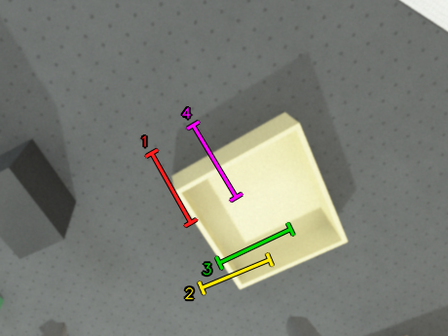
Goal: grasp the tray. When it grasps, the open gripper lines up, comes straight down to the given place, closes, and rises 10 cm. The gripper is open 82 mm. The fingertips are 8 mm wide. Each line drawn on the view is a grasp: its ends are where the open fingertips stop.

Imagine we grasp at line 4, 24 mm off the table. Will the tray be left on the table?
No
